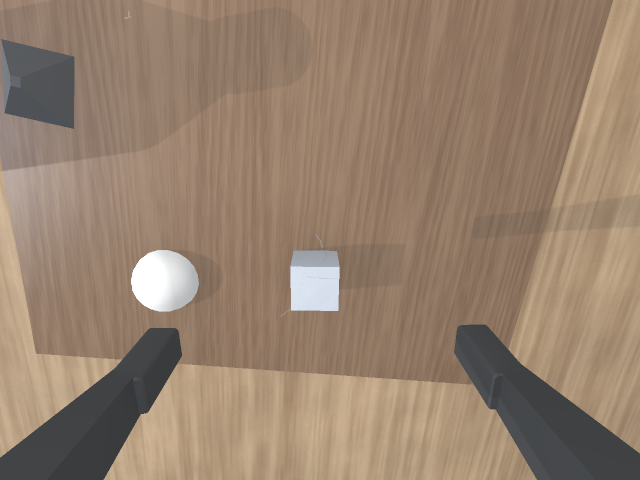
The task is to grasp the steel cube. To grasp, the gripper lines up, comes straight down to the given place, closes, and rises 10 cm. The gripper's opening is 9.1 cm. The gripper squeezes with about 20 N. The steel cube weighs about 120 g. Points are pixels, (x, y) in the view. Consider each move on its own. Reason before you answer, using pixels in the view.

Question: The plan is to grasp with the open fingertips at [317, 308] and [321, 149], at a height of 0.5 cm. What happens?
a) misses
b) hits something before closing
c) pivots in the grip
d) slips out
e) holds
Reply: Way in: clear.
The fingers overlap it by 2.0 cm from their tips.
Width at the pads: 2.4 cm
Once gripped, the pads press on it head-on.
Weight: about 120 g
Center of mass: [314, 279], 0.2 cm horizontally from the middle of where it's gripped
The pads can hold that.
Answer: e

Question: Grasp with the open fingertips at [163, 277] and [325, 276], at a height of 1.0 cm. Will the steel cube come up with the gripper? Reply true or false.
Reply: Way in: a finger hits the steel cube at [338, 296].
Answer: false

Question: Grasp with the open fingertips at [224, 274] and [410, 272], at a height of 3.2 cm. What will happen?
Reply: Way in: clear.
Between the pads: nothing. They close 0.7 cm short of it.
Answer: The fingers miss it, and close on air.

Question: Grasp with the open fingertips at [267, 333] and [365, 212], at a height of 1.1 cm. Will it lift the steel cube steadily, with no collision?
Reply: Way in: clear.
The fingers overlap it by 1.4 cm from their tips.
Width at the pads: 3.4 cm
Once gripped, the pads press on it head-on.
Weight: about 120 g
Center of mass: [314, 279], 0.2 cm horizontally from the middle of where it's gripped
The pads can hold that.
Answer: Yes

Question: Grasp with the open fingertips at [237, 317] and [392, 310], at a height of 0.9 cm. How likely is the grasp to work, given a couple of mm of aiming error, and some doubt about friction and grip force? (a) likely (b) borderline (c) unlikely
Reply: Way in: clear.
Between the pads: nothing. They close 0.6 cm to the side of it.
Answer: c
